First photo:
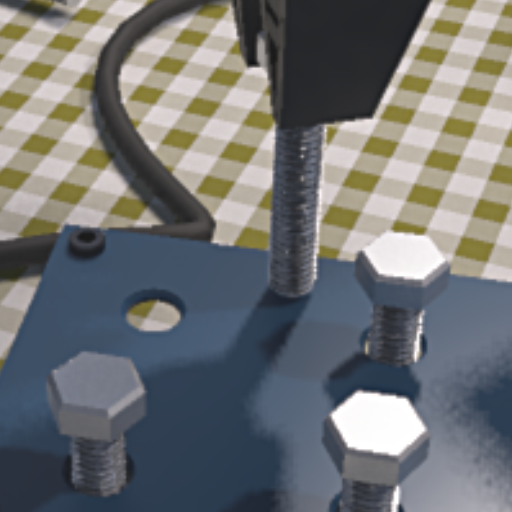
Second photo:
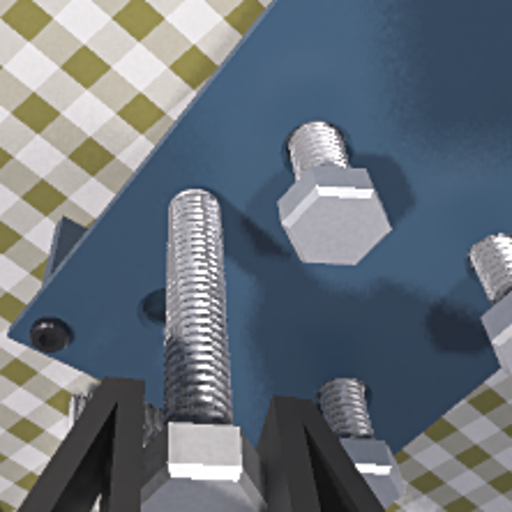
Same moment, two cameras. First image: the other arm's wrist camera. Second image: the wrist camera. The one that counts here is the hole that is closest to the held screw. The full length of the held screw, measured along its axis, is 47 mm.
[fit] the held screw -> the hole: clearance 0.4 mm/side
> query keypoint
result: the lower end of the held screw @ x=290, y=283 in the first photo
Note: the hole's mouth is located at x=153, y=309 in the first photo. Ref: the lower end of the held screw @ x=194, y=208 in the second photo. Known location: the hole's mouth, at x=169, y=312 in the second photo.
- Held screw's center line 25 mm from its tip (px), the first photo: x=298, y=158
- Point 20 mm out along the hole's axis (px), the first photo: x=152, y=211
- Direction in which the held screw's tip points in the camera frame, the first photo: [0.02, 0.78, 0.62]
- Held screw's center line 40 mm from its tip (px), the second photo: x=198, y=448
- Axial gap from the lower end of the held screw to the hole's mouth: 2 mm
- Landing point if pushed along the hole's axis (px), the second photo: x=194, y=201
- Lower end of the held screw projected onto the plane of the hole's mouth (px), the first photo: x=290, y=290
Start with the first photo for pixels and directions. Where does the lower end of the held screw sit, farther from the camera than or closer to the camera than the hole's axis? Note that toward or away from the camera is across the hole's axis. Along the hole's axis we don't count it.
Farther
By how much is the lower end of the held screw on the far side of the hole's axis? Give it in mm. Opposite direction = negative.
+6
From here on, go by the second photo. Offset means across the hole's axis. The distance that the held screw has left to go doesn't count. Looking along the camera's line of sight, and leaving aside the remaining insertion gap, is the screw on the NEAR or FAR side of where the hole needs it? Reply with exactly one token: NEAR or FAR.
NEAR
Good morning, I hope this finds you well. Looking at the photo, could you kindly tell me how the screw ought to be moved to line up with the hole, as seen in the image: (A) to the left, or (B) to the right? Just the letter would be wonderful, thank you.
A
